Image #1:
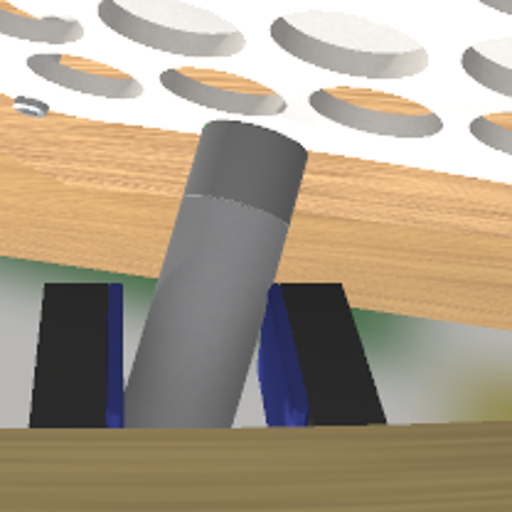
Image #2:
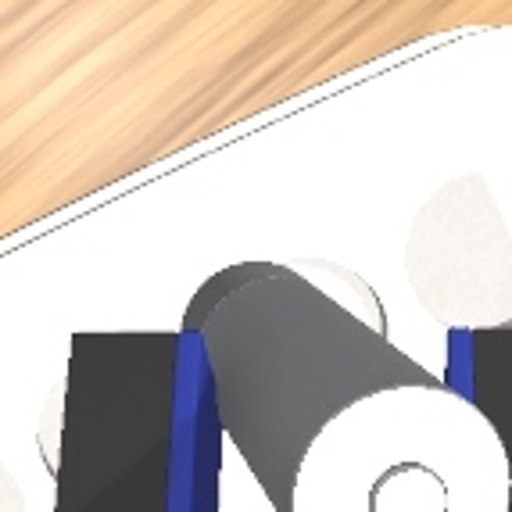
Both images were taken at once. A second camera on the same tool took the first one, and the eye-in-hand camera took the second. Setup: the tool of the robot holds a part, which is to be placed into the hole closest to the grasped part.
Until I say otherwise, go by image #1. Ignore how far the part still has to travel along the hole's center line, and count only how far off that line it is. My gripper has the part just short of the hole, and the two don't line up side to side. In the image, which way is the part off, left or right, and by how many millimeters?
Right, 5.7 mm

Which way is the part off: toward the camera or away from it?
Away from the camera, 2.4 mm.

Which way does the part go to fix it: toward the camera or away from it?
Toward the camera, 2.4 mm.

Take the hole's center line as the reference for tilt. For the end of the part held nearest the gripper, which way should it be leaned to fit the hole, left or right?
right

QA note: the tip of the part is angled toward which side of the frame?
Right
